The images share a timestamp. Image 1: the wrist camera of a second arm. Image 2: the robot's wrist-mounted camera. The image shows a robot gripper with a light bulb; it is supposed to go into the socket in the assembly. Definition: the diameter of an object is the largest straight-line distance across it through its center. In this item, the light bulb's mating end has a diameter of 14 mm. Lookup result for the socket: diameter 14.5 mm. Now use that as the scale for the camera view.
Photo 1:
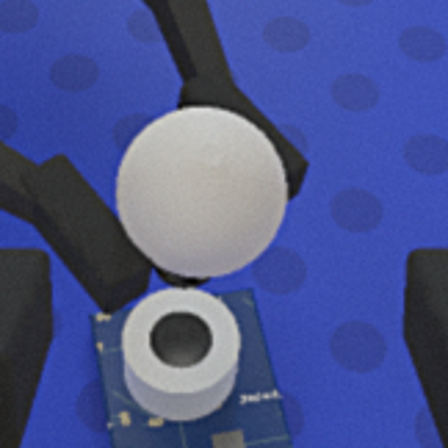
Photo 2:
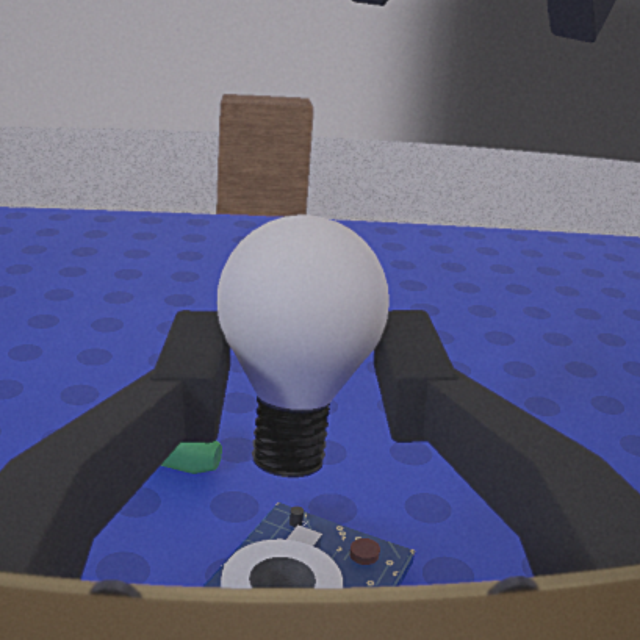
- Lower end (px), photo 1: [183, 259]
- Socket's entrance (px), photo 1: [181, 339]
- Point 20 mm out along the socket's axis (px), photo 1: [182, 296]
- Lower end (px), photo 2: [287, 462]
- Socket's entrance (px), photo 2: [282, 579]
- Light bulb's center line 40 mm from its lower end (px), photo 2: [307, 255]
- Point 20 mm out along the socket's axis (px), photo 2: [287, 510]
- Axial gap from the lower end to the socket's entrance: 33.1 mm
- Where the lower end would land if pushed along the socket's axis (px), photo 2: [278, 582]
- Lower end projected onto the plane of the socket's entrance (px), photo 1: [181, 333]
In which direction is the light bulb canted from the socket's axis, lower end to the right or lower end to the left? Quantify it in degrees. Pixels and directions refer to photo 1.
Left, 5°
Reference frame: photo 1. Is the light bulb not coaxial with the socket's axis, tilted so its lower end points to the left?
Yes
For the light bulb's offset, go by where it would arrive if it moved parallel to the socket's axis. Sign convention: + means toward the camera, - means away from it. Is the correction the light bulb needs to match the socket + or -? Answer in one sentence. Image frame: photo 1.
The correction is +.
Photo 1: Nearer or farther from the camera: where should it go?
nearer
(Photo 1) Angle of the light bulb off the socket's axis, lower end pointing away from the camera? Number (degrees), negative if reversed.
8
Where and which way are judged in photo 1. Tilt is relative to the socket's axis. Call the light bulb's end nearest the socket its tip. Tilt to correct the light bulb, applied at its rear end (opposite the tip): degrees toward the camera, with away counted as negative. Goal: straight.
-8°
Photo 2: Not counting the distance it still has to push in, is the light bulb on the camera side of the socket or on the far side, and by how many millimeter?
On the camera side, 1.0 mm.
